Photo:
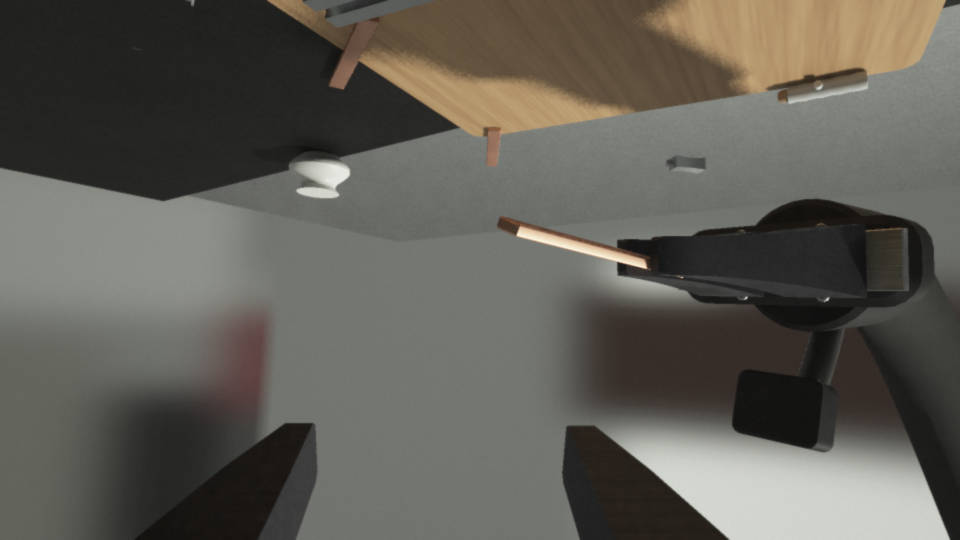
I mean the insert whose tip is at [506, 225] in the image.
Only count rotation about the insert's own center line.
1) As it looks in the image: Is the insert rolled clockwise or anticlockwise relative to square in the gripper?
Clockwise

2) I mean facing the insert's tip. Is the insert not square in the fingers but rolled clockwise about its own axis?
Yes

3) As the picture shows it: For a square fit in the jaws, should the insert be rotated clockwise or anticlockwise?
Anticlockwise
